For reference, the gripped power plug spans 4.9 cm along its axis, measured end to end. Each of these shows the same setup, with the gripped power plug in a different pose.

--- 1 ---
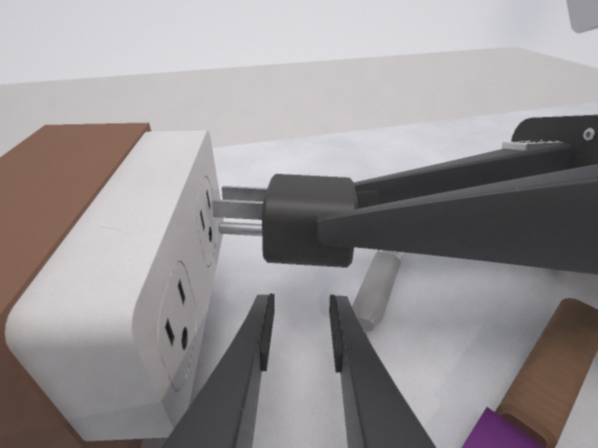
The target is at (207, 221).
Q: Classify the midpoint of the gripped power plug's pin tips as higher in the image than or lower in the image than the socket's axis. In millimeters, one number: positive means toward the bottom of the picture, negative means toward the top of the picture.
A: -2.8
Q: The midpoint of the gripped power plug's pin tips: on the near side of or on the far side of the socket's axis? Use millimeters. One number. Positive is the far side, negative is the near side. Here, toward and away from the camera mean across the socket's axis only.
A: 3.9
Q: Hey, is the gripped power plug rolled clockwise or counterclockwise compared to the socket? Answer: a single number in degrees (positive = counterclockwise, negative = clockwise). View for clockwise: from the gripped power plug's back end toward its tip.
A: -9
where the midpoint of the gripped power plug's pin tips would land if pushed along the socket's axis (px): (209, 213)
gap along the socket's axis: 3.2 mm

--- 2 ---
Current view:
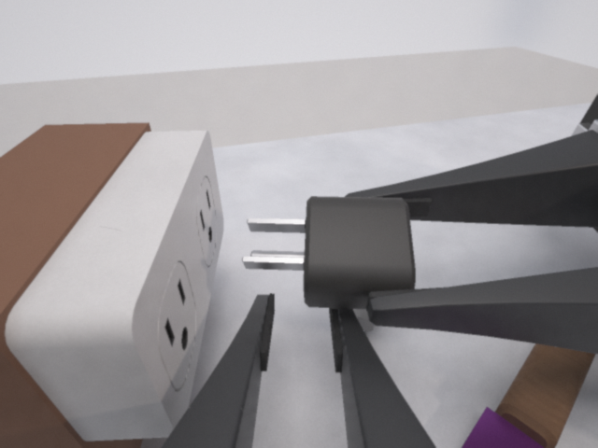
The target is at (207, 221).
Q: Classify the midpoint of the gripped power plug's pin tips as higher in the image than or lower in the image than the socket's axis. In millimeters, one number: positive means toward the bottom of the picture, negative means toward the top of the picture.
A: 10.1
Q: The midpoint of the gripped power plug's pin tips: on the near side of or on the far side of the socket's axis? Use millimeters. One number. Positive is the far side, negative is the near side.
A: -13.5
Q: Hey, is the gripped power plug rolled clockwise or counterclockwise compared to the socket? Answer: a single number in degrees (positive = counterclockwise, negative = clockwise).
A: 25
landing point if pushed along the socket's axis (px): (199, 251)
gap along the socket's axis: 15.6 mm

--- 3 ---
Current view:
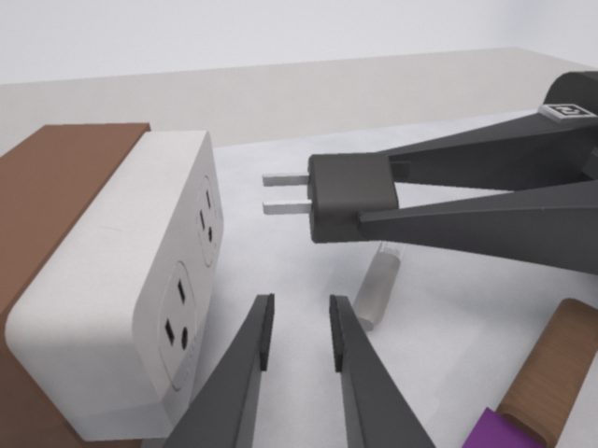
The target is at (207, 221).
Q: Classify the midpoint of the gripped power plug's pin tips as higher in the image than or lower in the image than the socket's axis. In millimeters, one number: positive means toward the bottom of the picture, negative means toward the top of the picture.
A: -6.9
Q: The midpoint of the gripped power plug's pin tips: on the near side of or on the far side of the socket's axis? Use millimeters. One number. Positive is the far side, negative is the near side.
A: 12.6
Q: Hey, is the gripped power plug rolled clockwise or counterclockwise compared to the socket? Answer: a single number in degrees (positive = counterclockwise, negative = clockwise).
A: 23
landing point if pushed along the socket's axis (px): (214, 202)
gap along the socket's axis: 19.2 mm

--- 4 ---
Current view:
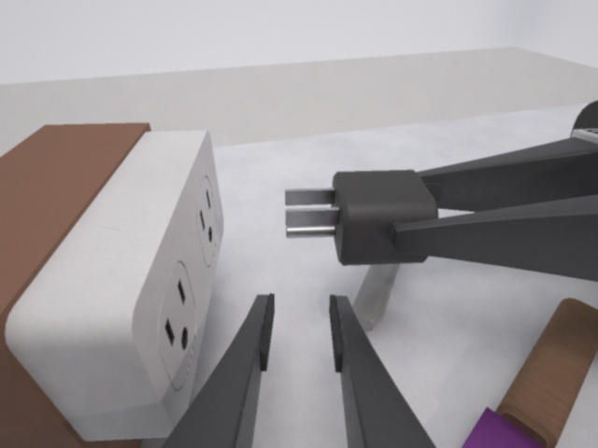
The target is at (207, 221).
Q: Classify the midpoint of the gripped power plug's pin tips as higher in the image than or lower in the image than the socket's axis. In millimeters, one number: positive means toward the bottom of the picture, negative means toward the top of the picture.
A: 0.0
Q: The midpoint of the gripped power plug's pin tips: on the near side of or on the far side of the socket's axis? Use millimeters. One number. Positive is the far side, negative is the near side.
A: 0.0
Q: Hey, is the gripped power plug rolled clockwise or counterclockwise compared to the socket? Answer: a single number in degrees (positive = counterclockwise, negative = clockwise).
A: 0
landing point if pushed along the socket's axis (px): (207, 221)
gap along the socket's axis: 27.6 mm
